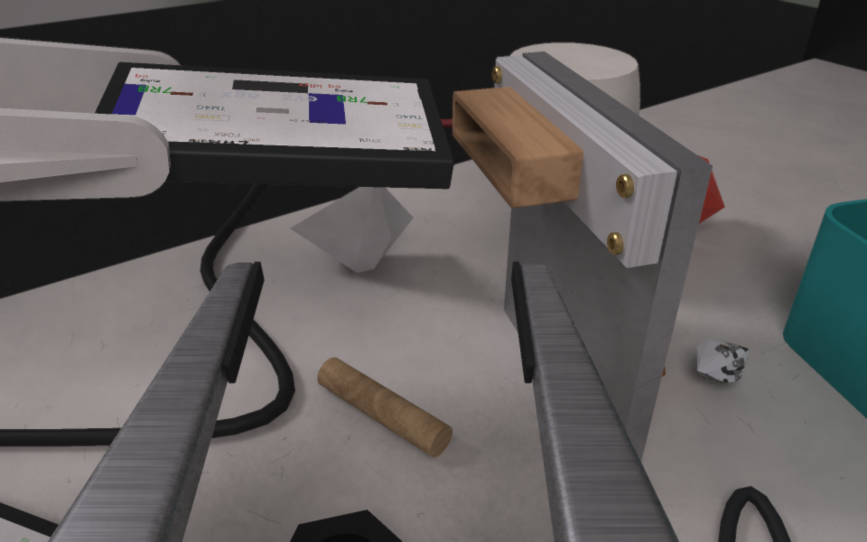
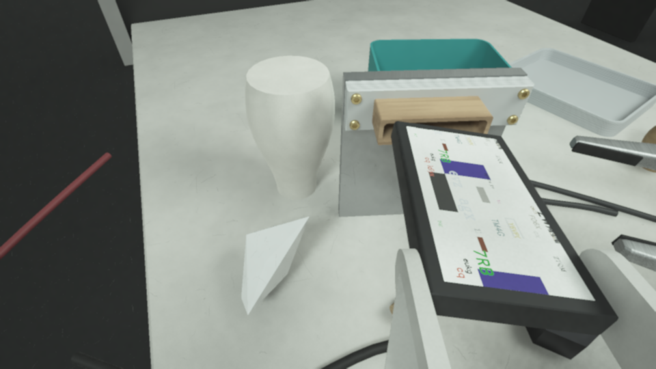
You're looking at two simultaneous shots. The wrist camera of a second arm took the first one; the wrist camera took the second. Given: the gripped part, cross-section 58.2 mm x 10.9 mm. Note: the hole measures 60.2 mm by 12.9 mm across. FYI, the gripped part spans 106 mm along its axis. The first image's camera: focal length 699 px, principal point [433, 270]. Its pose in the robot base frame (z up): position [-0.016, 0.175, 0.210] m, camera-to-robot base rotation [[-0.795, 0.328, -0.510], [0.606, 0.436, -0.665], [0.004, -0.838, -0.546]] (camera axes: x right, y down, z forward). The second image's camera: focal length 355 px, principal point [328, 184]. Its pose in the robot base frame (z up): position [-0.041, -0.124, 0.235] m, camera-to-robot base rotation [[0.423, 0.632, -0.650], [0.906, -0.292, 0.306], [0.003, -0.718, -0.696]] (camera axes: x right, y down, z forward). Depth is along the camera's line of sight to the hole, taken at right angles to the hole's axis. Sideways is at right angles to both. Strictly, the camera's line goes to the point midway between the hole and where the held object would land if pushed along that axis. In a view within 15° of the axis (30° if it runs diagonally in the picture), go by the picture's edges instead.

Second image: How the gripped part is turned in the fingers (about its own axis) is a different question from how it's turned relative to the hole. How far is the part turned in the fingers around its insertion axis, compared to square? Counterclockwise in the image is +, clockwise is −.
-8°
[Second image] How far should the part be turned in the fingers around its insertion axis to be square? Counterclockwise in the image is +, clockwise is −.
8°
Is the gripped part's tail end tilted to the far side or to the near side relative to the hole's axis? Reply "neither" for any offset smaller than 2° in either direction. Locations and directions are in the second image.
Near side
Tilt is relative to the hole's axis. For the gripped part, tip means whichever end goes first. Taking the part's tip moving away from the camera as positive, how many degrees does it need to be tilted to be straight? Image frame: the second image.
-9°
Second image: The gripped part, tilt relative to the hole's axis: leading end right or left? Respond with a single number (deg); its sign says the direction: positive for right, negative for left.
2
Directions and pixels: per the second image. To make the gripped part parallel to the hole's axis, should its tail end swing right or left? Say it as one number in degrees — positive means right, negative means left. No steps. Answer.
2
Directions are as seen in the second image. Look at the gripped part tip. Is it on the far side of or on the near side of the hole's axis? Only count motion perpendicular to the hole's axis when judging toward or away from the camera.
Near side
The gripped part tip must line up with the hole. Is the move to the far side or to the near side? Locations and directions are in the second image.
Far side
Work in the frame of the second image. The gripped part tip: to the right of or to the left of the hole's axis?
Right
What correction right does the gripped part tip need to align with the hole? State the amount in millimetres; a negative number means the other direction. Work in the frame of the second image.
-4.1
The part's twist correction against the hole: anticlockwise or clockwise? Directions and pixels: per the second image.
The twist correction is anticlockwise.
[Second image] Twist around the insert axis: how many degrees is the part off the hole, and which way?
7°, clockwise
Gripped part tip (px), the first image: [437, 130]
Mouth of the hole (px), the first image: [480, 145]
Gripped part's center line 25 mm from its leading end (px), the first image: [363, 126]
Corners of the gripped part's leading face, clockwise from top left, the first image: [427, 79], [454, 161], [449, 189], [424, 104]
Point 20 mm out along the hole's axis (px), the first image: [425, 151]
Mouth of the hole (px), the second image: [434, 131]
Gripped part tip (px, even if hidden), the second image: [445, 136]
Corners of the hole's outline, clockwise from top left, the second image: [384, 123], [488, 120], [481, 138], [381, 141]
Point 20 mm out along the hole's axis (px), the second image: [444, 152]
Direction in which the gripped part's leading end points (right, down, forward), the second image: [0.05, -0.62, 0.79]
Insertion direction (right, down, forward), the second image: [-0.06, -0.70, 0.72]
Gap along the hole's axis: 15.5 mm
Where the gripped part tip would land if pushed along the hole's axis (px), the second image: [437, 120]
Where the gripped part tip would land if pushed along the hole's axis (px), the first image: [481, 125]
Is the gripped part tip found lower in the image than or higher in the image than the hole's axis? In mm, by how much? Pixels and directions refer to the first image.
Higher, 6.6 mm
